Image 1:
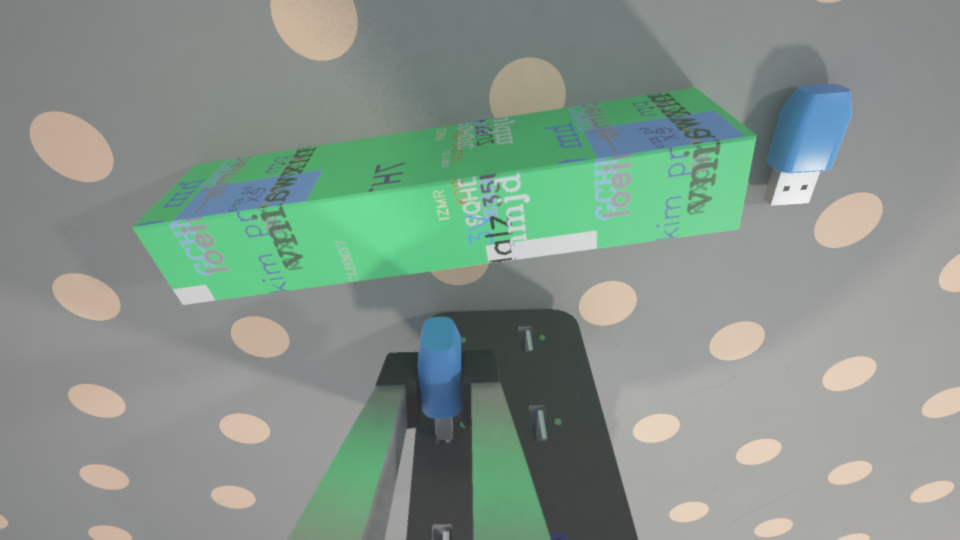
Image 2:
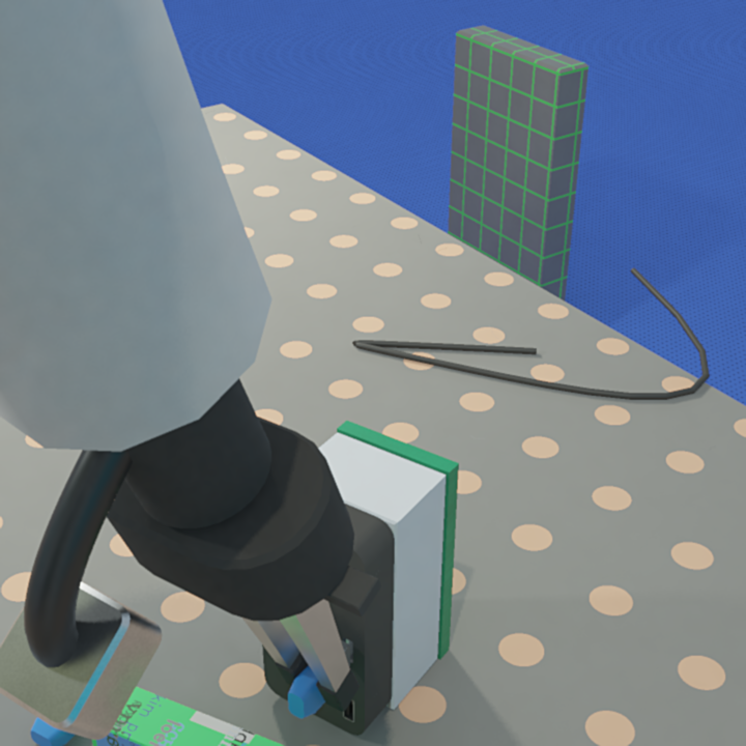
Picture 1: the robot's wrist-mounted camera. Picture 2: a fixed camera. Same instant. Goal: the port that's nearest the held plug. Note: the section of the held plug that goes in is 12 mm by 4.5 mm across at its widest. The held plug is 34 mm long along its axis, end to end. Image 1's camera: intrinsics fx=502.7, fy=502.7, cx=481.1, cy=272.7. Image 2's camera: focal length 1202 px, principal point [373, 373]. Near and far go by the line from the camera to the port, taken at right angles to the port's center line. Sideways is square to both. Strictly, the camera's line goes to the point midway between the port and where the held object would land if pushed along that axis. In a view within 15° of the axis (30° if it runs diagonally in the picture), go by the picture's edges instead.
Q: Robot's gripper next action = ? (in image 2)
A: It's lined up and straight, so push it straight in.
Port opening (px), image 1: [445, 425]
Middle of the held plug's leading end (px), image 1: [445, 422]
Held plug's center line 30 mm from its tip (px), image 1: [439, 345]
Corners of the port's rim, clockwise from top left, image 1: [437, 408], [453, 407], [453, 443], [436, 444]
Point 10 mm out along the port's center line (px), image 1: [443, 402]
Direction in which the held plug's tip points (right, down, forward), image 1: [0.01, 0.80, 0.59]
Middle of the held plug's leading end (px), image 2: [345, 652]
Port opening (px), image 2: [348, 650]
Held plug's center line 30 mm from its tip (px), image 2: [302, 699]
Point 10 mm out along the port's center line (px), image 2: [333, 665]
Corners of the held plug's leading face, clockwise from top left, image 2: [341, 639], [350, 644], [350, 665], [341, 660]
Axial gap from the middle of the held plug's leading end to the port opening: 1.5 mm
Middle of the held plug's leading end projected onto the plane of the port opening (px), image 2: [347, 650]
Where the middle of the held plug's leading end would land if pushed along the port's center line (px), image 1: [445, 425]
